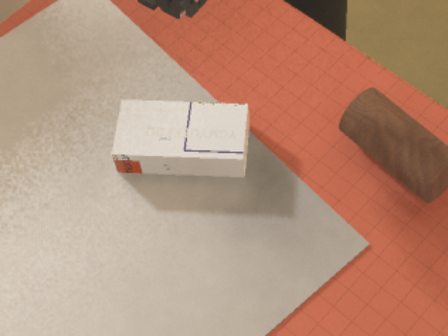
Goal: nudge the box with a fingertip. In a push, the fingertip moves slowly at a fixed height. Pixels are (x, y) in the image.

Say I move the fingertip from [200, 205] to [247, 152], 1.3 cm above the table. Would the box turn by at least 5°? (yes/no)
yes
